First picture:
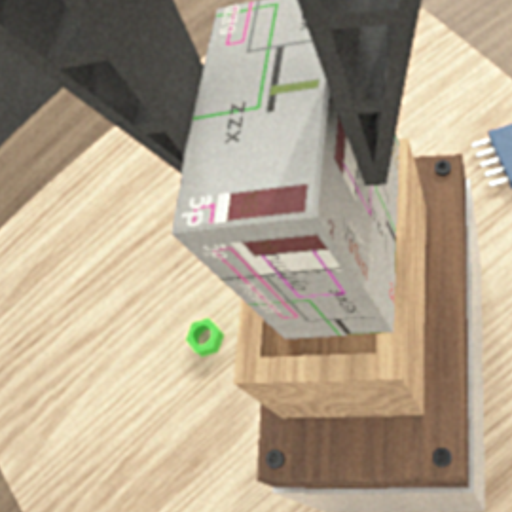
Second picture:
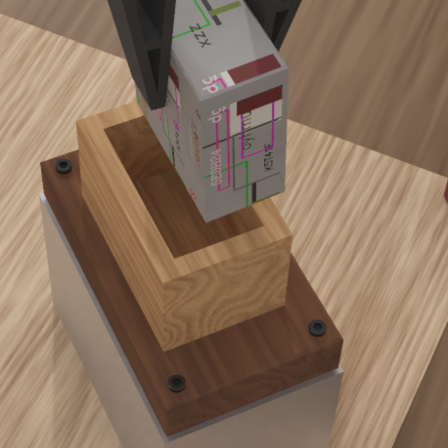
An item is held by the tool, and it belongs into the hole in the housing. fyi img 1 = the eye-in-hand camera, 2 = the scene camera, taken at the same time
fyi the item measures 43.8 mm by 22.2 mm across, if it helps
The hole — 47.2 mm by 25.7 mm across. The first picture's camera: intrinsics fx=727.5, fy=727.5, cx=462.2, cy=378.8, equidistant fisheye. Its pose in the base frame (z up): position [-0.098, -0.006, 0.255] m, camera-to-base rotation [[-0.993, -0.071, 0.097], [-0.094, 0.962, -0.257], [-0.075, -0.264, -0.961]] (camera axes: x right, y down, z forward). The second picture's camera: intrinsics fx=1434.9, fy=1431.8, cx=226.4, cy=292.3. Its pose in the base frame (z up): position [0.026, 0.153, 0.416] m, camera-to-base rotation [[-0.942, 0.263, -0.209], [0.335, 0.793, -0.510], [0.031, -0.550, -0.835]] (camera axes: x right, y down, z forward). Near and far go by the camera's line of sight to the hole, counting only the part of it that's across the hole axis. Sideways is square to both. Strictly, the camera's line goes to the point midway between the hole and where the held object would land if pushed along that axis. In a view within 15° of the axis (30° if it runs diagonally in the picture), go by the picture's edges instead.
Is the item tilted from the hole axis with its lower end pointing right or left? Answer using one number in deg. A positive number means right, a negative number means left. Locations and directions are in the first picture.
3
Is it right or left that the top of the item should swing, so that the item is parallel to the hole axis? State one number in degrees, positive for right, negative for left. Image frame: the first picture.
3
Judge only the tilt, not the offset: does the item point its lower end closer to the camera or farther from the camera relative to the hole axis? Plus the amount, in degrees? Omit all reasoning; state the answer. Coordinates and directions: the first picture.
1° closer
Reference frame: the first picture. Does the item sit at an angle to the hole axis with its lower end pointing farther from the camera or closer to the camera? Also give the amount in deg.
1° closer
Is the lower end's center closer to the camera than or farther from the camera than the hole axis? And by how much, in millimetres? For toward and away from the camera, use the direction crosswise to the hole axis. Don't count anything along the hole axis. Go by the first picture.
4.5 mm closer
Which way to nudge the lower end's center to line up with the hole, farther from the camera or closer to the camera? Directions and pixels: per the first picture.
farther
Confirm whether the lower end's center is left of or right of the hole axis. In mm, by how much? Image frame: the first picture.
5.9 mm right
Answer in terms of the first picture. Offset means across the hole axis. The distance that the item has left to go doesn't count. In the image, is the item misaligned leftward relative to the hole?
No
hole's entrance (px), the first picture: x=322, y=253
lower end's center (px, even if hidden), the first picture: x=344, y=236
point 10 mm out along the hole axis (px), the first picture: x=310, y=233
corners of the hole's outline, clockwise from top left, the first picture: x=278, y=168, x=383, y=159, x=376, y=353, x=259, y=357
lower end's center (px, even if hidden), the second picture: x=209, y=147
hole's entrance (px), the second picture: x=181, y=176
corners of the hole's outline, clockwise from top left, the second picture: x=102, y=129, x=188, y=100, x=264, y=225, x=174, y=258
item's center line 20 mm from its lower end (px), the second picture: x=207, y=97
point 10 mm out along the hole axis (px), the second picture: x=182, y=152
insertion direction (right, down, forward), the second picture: [-0.03, 0.55, 0.83]
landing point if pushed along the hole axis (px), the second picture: x=208, y=170
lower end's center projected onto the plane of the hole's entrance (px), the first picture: x=354, y=256
